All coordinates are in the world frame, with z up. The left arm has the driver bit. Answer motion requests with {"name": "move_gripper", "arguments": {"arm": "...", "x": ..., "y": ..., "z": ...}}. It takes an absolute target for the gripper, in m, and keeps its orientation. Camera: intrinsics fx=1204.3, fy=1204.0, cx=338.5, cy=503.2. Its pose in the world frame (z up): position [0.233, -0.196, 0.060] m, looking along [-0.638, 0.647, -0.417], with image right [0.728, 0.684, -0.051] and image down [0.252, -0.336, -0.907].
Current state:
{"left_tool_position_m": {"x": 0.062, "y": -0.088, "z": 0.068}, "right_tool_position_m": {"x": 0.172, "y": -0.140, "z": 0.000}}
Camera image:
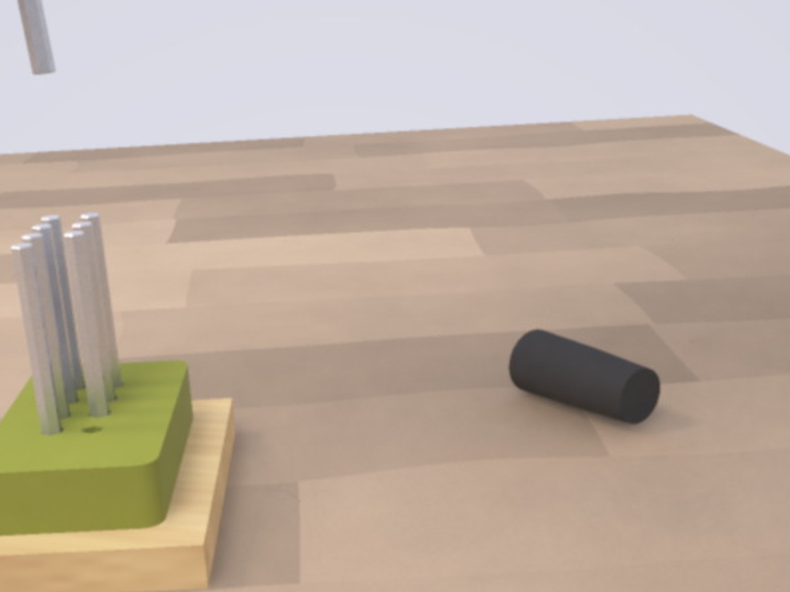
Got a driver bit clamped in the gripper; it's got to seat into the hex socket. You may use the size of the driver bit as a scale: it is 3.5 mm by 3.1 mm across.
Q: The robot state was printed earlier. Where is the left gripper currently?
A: {"x": 0.062, "y": -0.088, "z": 0.068}
